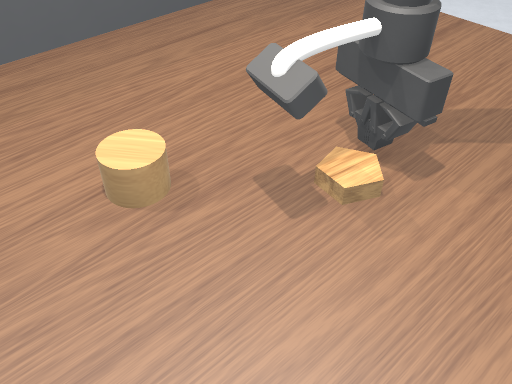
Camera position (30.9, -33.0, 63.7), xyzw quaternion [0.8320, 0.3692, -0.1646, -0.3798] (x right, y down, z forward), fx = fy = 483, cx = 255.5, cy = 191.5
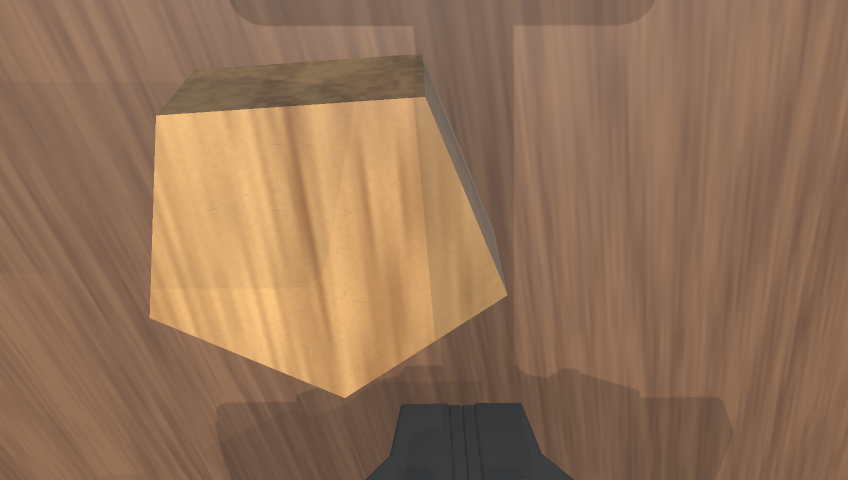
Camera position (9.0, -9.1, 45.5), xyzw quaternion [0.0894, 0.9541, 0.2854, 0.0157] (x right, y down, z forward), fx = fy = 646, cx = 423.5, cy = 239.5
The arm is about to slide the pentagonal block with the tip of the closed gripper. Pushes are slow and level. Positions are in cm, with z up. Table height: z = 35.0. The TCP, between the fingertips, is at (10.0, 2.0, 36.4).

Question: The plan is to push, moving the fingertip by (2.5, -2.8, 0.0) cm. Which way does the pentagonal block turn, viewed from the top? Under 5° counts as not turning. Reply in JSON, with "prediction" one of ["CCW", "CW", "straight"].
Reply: {"prediction": "CW"}

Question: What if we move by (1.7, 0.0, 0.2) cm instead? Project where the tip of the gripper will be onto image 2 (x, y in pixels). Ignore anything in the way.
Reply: (380, 462)
